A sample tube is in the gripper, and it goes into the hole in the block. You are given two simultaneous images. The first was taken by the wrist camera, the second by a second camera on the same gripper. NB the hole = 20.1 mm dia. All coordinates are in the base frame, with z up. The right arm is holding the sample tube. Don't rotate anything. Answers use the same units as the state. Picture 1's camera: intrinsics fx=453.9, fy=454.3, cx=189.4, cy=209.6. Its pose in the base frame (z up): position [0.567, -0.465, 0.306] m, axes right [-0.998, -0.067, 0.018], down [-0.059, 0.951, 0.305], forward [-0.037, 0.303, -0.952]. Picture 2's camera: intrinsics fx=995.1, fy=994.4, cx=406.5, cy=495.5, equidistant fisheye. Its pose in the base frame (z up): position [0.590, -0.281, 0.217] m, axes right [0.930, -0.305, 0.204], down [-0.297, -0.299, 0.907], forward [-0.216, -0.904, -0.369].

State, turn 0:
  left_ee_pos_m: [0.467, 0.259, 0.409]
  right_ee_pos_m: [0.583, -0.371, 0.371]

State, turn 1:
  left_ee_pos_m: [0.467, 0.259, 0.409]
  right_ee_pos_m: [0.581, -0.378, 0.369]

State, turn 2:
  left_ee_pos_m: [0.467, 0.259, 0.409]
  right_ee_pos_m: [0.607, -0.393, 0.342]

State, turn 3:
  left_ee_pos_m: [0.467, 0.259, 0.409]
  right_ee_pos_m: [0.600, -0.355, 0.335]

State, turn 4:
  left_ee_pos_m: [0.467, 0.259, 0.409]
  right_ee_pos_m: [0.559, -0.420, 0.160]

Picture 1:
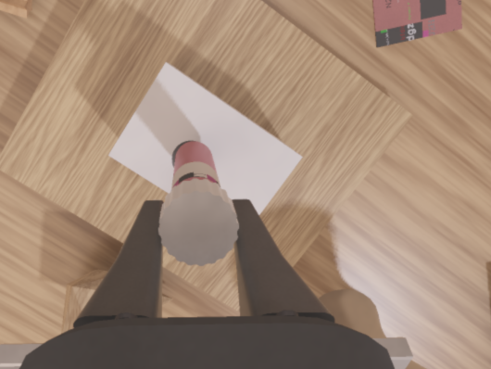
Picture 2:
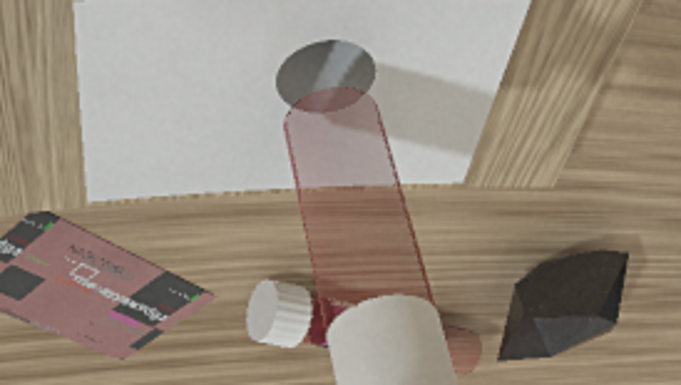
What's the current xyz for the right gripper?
[0.559, -0.420, 0.160]

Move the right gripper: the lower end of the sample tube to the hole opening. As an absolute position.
[0.560, -0.418, 0.151]

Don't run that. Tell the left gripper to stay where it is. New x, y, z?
[0.467, 0.259, 0.409]
